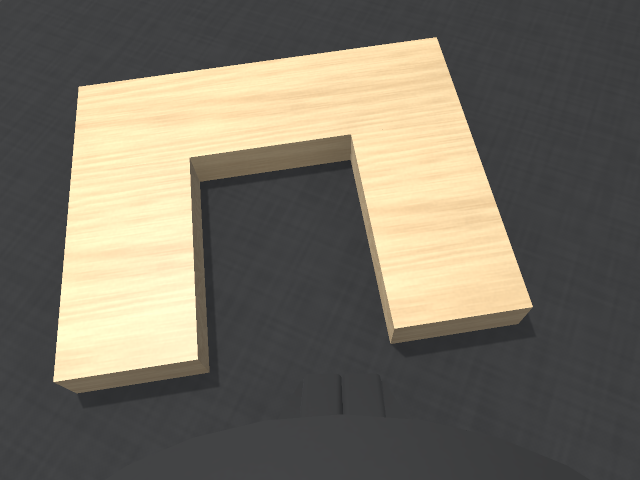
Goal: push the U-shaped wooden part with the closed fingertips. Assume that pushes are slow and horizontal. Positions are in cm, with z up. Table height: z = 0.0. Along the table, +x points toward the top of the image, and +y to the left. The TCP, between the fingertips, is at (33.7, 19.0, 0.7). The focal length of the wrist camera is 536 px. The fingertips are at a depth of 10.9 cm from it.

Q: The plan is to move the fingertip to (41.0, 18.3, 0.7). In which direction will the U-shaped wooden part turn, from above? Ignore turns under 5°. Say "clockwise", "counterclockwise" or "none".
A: counterclockwise

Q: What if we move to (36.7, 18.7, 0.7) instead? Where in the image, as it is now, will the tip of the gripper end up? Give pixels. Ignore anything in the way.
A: (355, 267)
